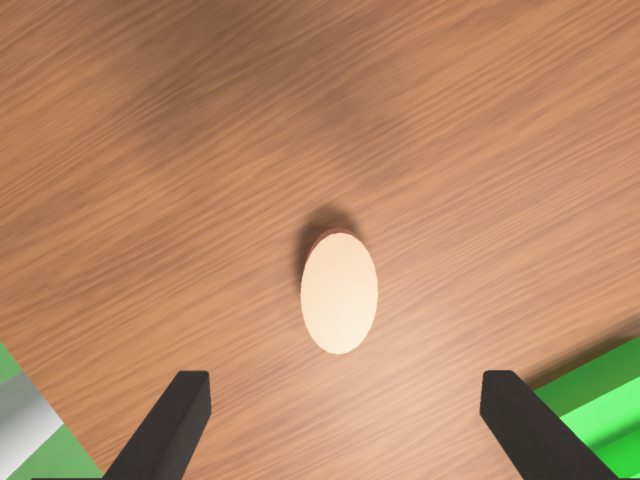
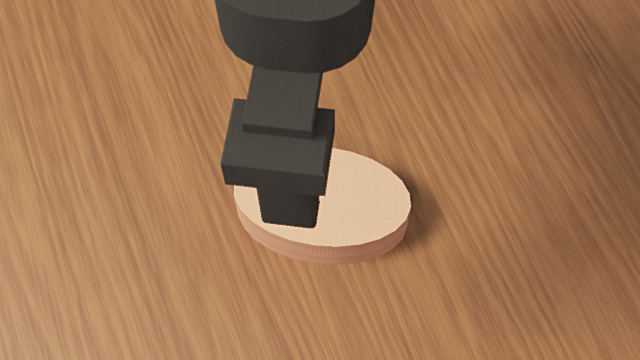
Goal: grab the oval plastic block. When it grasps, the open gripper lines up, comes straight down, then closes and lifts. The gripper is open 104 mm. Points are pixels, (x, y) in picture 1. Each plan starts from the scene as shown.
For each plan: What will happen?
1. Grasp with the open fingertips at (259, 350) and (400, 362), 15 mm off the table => A finger catches its edge, and pushes it aside.
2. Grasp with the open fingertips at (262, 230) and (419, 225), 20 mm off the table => It slips out as the fingers close.
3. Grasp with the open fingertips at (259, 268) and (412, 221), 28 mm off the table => The fingers miss it, and close on air.
